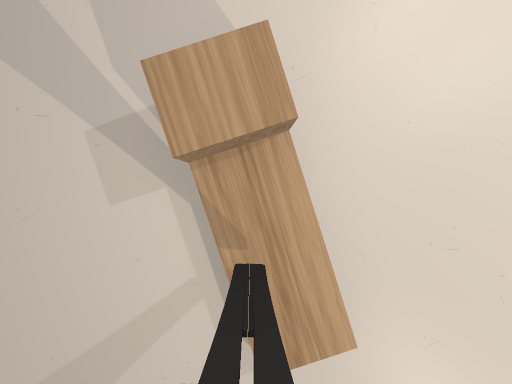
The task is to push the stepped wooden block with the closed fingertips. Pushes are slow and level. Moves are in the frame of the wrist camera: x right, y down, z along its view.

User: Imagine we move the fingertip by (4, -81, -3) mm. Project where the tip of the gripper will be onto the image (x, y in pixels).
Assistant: (258, 104)

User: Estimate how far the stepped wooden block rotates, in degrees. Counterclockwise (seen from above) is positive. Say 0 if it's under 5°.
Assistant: 0

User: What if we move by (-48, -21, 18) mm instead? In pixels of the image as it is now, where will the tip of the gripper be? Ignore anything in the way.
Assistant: (167, 220)

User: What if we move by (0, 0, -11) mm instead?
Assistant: (249, 274)
